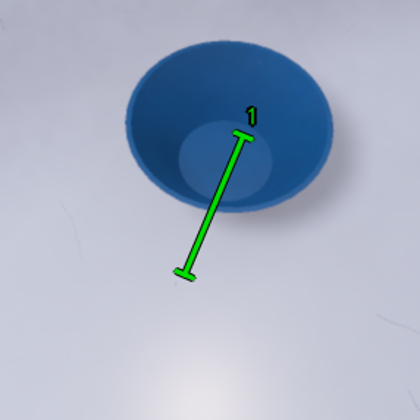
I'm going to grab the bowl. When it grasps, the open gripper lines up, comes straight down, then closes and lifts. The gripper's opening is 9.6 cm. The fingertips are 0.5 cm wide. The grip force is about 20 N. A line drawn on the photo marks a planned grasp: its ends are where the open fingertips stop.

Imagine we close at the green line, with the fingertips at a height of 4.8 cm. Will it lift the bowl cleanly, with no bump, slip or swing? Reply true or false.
false
